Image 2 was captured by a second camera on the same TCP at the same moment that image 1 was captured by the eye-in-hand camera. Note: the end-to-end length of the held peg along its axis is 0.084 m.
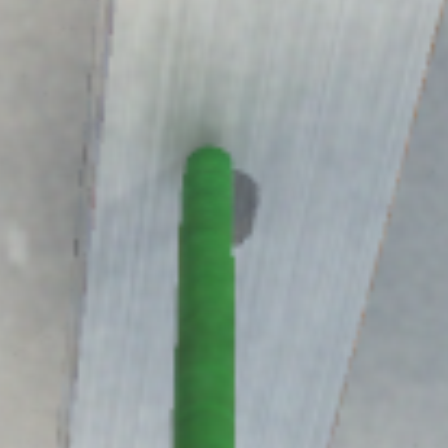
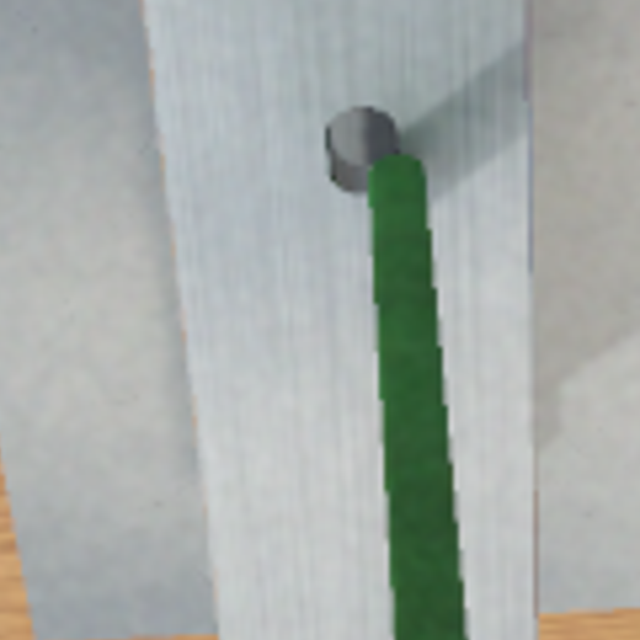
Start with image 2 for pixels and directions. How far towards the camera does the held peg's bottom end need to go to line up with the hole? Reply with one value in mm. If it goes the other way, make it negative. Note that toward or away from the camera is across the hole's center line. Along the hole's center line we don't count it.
+3.0
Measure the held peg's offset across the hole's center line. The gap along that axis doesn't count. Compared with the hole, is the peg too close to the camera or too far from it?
Too far
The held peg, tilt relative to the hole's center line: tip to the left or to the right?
Left
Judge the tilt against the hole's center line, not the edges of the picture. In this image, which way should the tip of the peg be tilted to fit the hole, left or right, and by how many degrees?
Right, 4 degrees
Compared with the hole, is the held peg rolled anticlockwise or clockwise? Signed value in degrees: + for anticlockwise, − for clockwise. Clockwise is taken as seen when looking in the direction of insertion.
0
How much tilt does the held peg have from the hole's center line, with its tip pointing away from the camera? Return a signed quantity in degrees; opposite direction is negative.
-2
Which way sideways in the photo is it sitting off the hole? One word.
right
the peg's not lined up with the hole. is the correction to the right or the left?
to the left
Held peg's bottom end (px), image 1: [206, 181]
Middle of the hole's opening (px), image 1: [226, 211]
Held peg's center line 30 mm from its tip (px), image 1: [203, 376]
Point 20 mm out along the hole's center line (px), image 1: [242, 344]
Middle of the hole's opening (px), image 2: [363, 151]
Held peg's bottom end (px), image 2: [397, 187]
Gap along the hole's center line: 0.4 mm
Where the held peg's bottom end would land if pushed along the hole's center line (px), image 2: [397, 183]
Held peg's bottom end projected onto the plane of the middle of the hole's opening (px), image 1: [206, 179]
